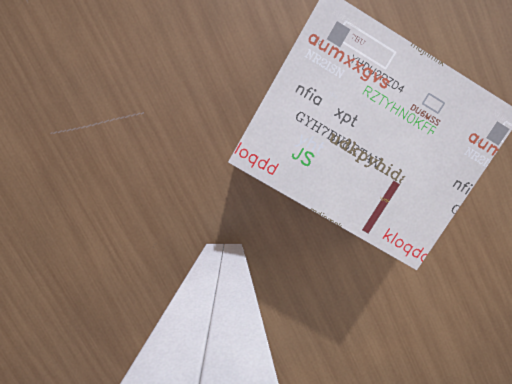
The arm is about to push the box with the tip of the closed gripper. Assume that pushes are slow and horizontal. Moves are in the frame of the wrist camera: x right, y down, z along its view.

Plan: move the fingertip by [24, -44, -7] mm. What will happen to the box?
It slides, and turns clockwise by about 20° (seen from above).

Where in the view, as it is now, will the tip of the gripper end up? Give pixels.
[286, 134]

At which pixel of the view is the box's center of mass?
[353, 138]
